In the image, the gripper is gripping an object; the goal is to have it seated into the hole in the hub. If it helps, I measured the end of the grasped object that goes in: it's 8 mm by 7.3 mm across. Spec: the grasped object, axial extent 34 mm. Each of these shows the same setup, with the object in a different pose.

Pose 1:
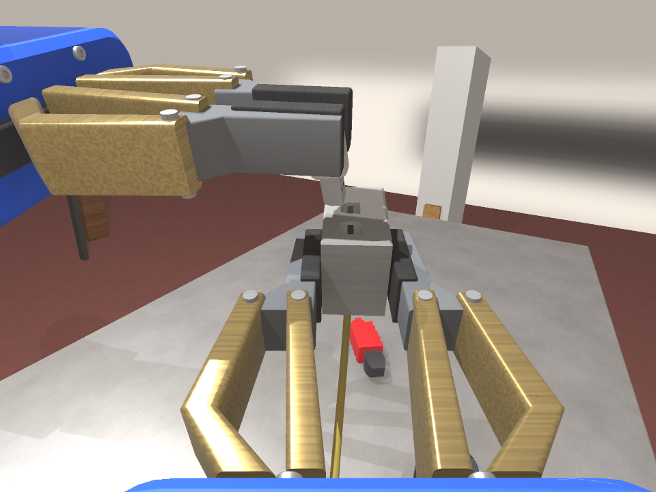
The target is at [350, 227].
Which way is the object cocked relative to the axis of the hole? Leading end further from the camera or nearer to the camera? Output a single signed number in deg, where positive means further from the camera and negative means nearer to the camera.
2.4

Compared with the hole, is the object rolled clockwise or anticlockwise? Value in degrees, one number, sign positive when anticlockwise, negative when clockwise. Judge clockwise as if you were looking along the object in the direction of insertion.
-7.6

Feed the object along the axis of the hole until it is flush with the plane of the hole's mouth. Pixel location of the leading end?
[335, 215]

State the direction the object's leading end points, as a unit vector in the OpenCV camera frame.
[0.15, 0.78, 0.61]

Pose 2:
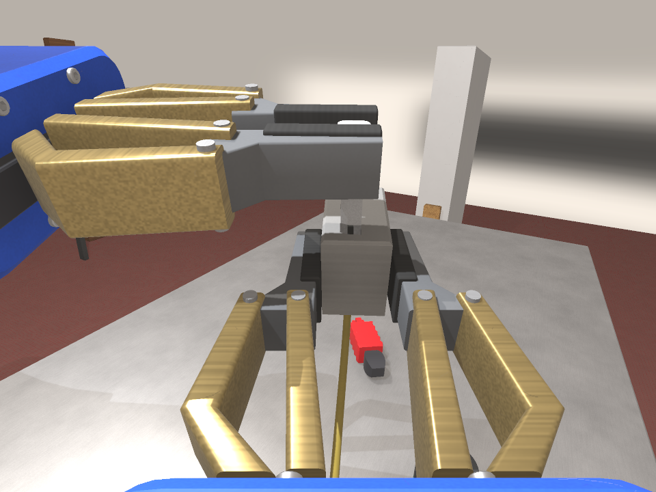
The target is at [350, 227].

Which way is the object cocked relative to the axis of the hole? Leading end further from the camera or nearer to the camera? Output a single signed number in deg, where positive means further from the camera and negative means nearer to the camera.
0.0

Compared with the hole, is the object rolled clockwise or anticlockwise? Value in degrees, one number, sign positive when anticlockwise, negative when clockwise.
0.0

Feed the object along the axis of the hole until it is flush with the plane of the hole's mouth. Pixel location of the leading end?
[350, 227]

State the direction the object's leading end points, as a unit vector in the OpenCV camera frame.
[0.00, 0.81, 0.59]

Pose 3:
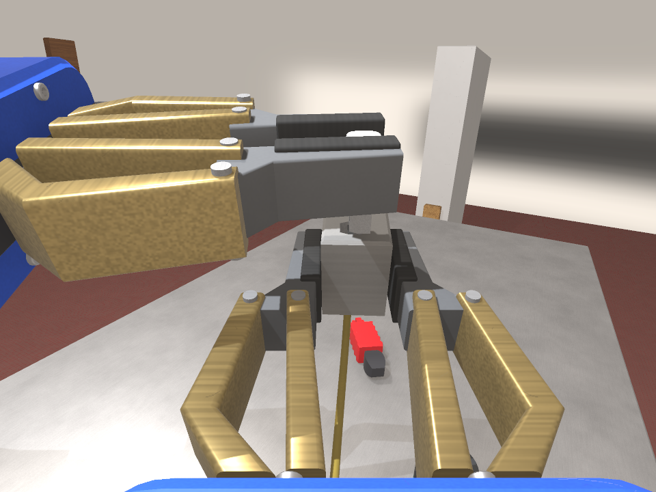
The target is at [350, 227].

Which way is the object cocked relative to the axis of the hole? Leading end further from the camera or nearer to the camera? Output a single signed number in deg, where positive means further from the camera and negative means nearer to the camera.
8.1

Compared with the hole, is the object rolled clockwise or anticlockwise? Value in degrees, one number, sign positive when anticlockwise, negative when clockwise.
1.9

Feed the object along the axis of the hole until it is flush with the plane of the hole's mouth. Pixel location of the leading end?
[358, 233]

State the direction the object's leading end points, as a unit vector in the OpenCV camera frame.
[0.01, 0.72, 0.70]

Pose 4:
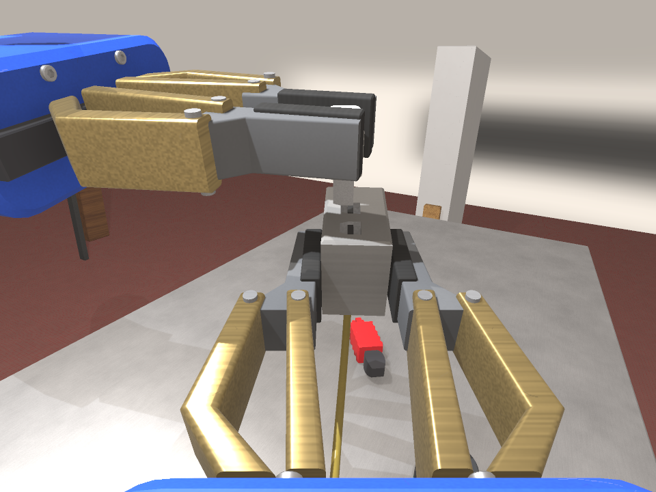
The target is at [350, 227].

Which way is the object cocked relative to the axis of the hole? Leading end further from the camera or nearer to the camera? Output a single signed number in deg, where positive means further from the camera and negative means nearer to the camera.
5.0

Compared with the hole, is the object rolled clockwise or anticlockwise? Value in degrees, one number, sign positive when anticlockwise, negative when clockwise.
1.5

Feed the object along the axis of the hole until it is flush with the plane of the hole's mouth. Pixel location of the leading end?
[342, 213]

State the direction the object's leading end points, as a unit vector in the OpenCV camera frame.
[0.01, 0.75, 0.66]
